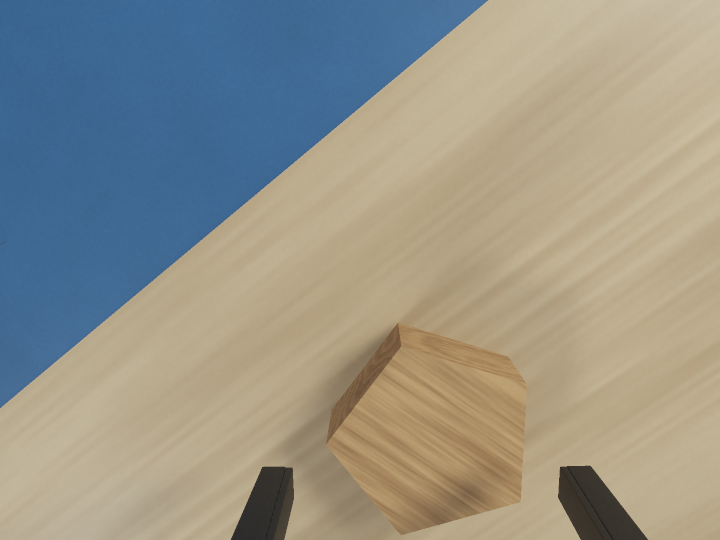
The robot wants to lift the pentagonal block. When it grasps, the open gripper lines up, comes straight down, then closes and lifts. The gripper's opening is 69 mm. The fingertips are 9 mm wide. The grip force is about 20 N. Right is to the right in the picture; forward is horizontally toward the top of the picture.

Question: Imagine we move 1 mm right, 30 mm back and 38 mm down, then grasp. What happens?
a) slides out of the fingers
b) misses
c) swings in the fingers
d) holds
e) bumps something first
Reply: a

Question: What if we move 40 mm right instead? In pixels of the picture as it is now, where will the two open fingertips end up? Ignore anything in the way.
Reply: (447, 484) and (715, 484)

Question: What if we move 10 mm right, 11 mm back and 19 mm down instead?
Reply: (335, 478) and (566, 477)

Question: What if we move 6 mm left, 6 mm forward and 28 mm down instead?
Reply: (288, 410) and (510, 408)

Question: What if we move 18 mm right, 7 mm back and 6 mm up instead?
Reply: (361, 522) and (637, 522)

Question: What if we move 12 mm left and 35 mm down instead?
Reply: (274, 418) and (485, 416)
